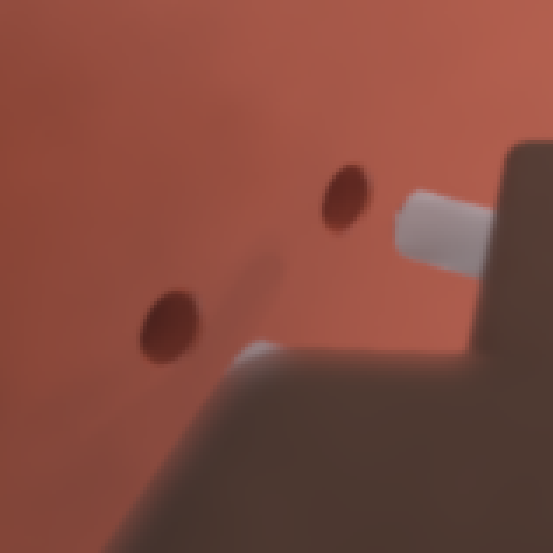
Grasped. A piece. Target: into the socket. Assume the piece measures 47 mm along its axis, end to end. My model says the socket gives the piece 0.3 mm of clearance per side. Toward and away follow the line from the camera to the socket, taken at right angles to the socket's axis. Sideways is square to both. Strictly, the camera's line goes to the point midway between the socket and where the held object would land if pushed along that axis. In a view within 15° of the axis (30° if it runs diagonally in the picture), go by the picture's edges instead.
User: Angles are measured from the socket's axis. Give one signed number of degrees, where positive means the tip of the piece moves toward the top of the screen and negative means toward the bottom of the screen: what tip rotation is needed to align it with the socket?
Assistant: 4

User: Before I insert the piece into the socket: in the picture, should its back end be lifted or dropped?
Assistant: Dropped

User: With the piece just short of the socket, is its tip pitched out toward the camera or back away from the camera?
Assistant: Out toward the camera

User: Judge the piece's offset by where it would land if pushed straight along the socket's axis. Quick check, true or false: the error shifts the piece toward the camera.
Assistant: True

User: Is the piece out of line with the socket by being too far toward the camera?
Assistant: Yes
